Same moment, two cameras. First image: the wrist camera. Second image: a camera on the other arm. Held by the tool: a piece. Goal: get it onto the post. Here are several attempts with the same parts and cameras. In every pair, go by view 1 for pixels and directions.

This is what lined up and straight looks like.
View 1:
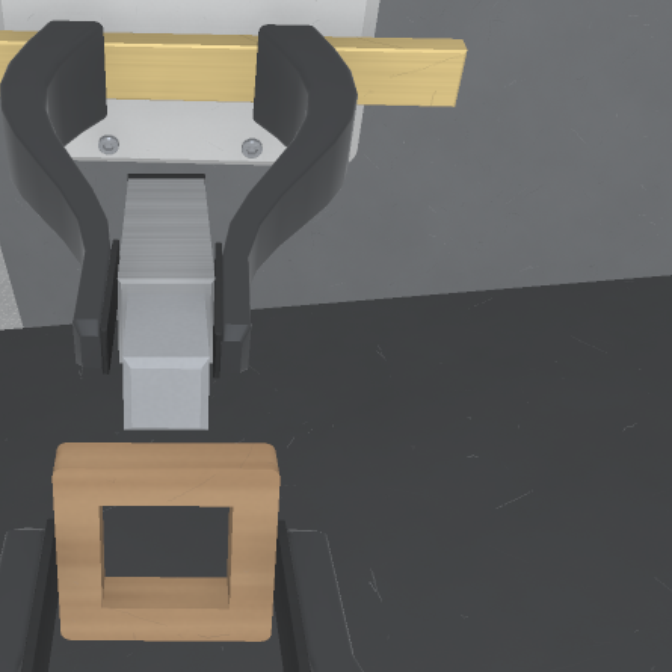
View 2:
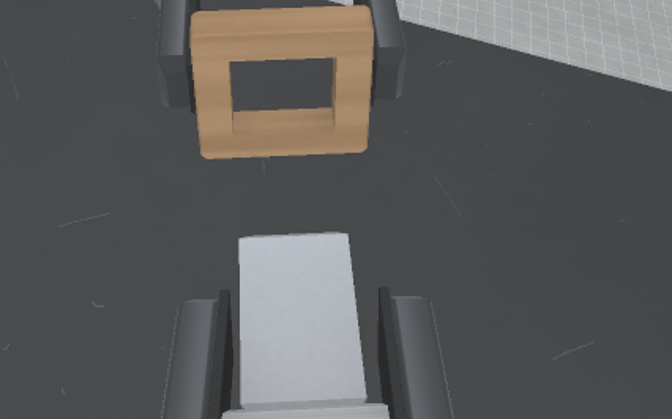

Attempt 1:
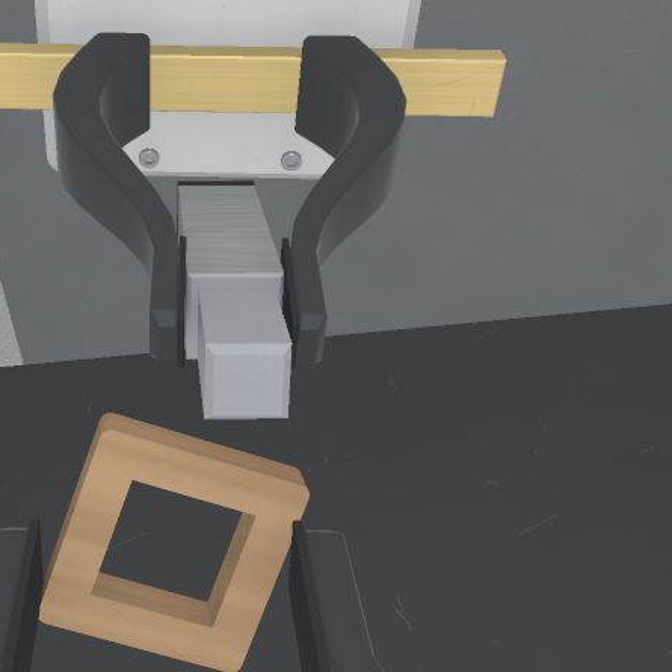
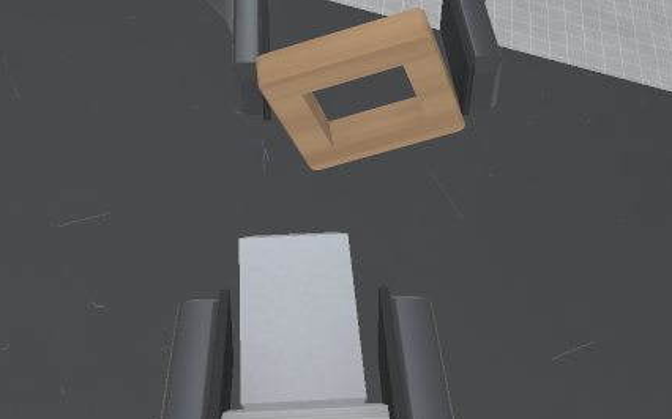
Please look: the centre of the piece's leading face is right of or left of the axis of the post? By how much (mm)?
11.9 mm left
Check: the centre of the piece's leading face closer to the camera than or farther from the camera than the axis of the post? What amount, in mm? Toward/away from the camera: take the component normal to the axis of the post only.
2.1 mm farther
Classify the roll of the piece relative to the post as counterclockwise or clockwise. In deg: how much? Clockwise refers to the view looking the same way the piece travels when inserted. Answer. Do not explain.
19° clockwise
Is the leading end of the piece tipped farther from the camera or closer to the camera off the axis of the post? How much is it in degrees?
8° farther
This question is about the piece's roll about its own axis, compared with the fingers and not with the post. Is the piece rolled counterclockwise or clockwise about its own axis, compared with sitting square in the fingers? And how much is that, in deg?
19° clockwise
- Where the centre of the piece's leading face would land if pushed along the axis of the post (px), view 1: (165, 407)

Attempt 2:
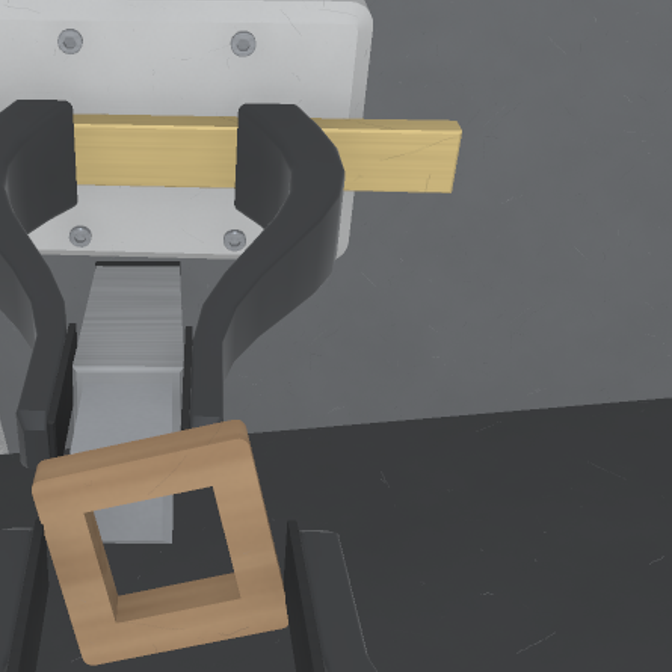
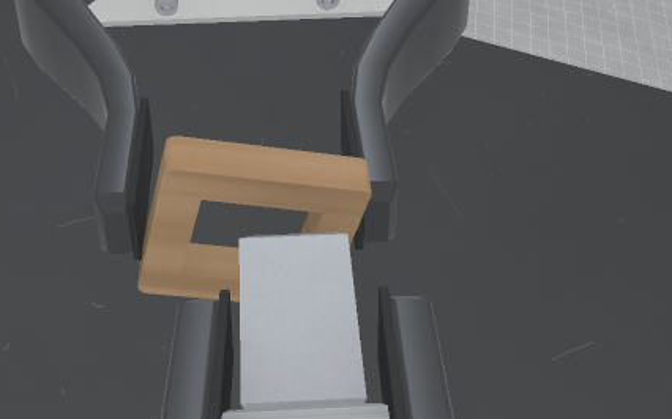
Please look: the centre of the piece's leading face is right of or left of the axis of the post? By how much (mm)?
5.0 mm right
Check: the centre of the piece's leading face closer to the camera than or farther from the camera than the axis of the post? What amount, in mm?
1.1 mm farther
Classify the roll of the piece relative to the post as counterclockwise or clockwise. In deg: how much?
13° counterclockwise
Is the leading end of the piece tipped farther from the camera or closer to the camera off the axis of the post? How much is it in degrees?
0°
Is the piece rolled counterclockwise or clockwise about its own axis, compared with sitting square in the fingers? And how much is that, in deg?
13° counterclockwise
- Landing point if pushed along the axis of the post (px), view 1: (163, 514)

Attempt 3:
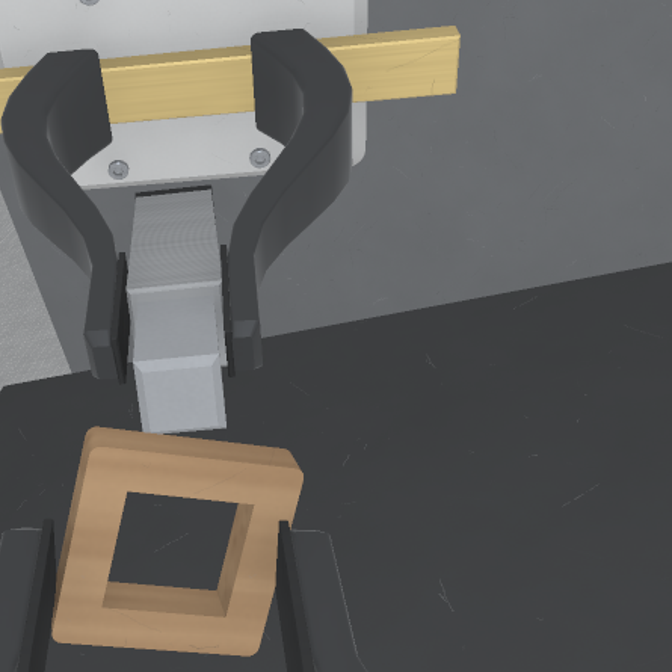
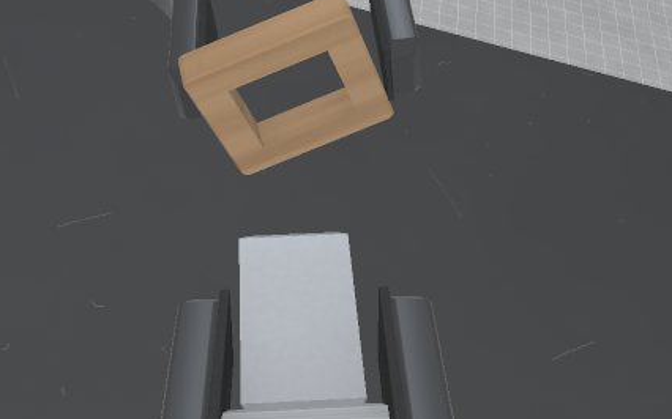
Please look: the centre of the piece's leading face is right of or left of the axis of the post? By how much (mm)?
1.4 mm left
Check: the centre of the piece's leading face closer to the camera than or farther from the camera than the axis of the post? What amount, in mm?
1.2 mm farther
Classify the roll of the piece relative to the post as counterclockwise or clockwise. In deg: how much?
19° clockwise
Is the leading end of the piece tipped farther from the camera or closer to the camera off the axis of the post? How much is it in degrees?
5° farther
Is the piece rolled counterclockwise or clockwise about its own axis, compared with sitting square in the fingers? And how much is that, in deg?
12° clockwise
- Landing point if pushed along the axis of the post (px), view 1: (170, 407)

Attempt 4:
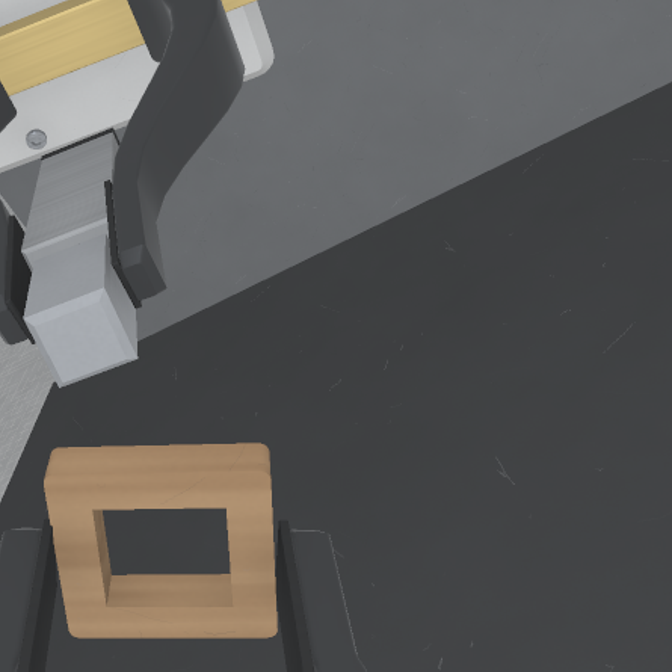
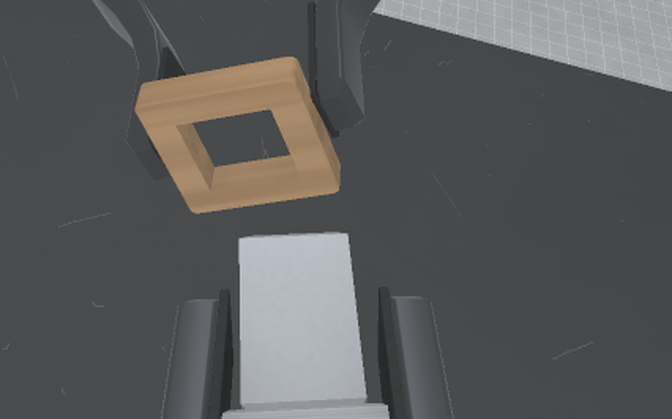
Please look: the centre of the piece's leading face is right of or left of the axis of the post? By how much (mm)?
10.5 mm right
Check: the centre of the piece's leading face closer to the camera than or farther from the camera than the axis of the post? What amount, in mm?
8.5 mm farther
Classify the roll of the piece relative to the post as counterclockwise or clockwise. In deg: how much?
17° clockwise
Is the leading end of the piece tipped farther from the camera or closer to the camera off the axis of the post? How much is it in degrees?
4° closer
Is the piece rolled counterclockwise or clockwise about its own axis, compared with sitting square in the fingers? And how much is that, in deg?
5° counterclockwise
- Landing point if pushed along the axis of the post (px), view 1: (157, 395)
